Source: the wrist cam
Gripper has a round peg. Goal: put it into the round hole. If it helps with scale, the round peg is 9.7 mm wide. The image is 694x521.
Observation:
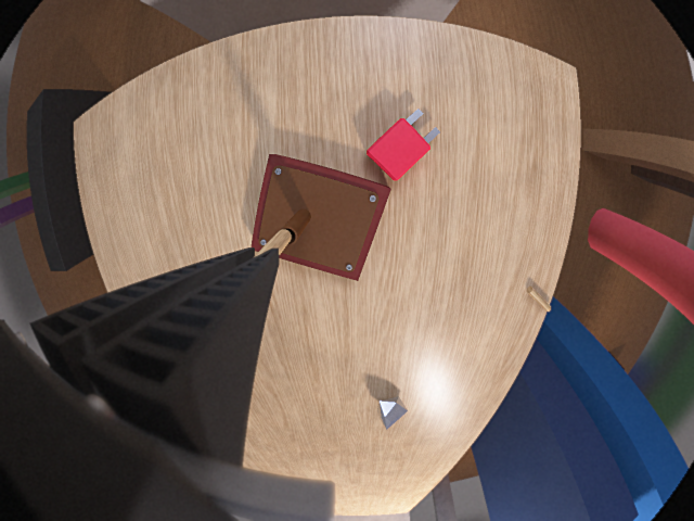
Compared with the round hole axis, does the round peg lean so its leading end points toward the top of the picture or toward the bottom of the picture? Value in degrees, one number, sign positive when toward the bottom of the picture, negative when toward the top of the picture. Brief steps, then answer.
Leading end at (284, 236)
20 mm back along its center line: (275, 247)
If it were straight, that would be at (275, 247)
The difference has a component of 0.5 px toward the top of the picture
At about 1.64 px/mm, that's 0.5 / 1.64 = 0.3 mm
Its back end leans asin(0.3 / 20) = 1° that way, so its leading end points toward the bottom of the picture
So: 1
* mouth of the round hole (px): (287, 236)
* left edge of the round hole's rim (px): (279, 236)
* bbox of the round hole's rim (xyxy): [279, 228, 295, 244]
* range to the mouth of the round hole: 16.8 cm
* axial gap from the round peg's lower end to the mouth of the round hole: 4.6 mm
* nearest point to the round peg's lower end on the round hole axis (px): (285, 238)
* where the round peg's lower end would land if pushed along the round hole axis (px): (285, 234)
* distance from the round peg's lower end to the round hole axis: 1.7 mm
